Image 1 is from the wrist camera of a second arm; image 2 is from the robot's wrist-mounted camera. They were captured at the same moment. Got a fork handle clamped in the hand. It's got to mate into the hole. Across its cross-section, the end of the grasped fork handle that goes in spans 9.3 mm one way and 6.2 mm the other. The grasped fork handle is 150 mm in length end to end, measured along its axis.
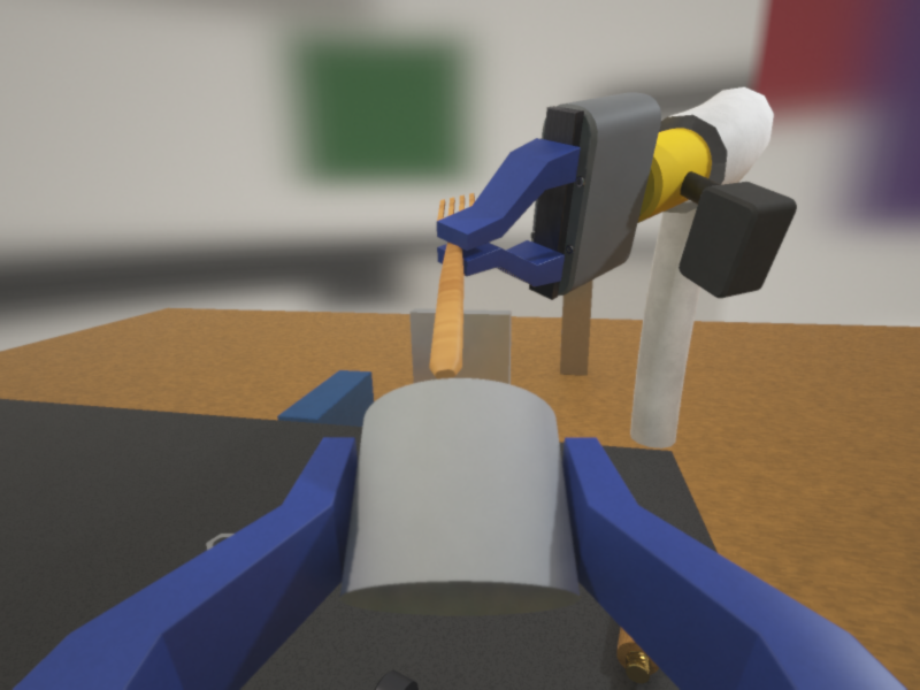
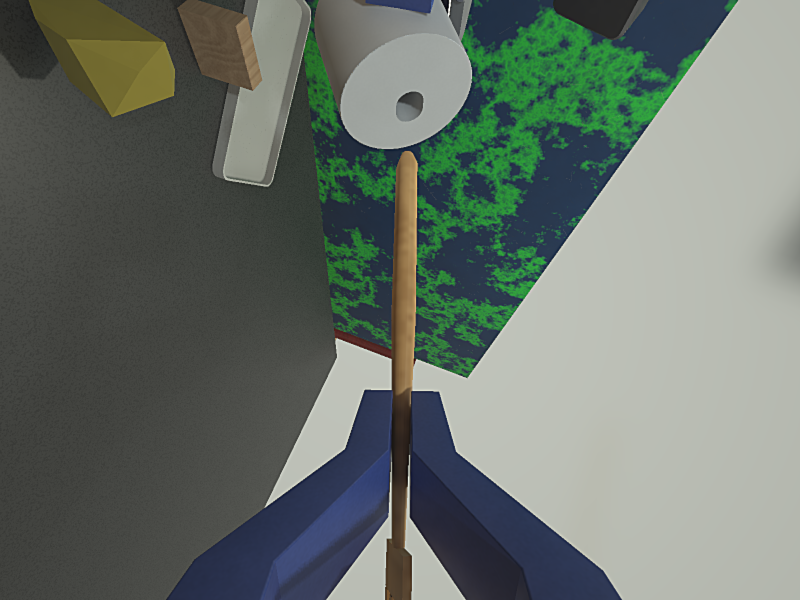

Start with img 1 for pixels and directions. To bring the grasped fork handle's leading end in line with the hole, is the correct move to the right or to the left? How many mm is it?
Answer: right, 0.5 mm
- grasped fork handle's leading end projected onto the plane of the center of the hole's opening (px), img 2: (390, 113)
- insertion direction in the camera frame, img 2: [-0.29, -0.90, 0.32]

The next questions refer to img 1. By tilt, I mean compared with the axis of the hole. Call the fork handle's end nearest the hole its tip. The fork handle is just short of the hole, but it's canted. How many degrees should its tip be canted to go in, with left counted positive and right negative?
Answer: -2°

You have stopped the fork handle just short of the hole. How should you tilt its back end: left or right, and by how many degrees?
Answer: Left, 2°

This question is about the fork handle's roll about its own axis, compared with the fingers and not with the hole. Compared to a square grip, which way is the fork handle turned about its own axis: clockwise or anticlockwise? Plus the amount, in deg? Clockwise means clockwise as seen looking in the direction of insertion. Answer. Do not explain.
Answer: clockwise, 13°

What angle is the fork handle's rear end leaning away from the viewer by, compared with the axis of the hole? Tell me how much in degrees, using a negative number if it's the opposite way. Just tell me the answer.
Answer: 18
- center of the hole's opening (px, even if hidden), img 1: (445, 426)
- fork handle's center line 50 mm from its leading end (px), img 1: (451, 287)
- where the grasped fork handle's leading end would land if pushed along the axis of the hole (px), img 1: (443, 438)
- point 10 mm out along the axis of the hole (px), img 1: (446, 390)
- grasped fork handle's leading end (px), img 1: (445, 375)

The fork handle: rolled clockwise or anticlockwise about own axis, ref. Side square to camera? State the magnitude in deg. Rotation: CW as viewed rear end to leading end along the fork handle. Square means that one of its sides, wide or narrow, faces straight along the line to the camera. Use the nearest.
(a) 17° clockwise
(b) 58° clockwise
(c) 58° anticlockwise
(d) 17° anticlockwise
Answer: a
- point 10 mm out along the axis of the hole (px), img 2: (418, 129)
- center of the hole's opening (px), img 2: (409, 107)
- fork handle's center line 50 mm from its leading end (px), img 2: (403, 298)
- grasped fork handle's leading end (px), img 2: (406, 156)

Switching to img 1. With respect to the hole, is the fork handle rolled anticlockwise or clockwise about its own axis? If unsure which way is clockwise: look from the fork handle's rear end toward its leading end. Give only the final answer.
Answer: clockwise

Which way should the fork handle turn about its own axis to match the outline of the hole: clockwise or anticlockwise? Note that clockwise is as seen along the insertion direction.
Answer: anticlockwise

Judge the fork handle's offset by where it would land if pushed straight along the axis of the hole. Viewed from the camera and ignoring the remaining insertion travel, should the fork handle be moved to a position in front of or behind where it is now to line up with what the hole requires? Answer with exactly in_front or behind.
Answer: in_front

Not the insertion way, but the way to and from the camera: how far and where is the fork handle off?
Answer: 6.9 mm too far from the camera
